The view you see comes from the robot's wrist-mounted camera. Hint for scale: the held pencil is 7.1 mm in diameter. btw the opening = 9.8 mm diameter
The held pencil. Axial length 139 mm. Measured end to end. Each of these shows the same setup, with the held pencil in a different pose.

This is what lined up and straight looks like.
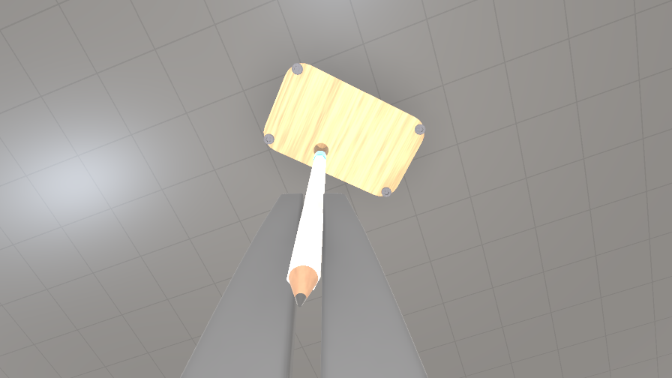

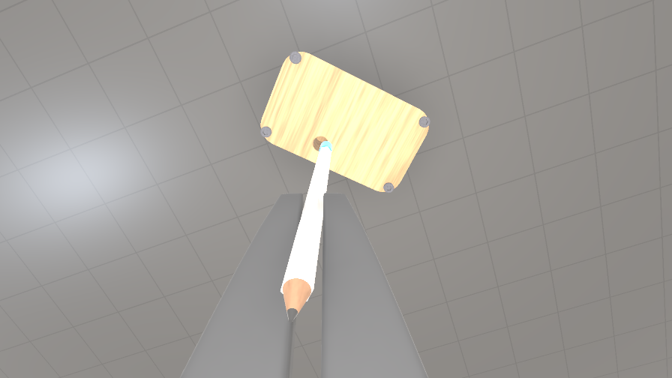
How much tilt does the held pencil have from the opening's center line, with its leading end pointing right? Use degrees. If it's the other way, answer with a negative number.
1.8
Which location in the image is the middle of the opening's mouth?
[320, 144]
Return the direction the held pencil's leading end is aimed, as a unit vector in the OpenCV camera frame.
[0.02, -0.36, 0.93]
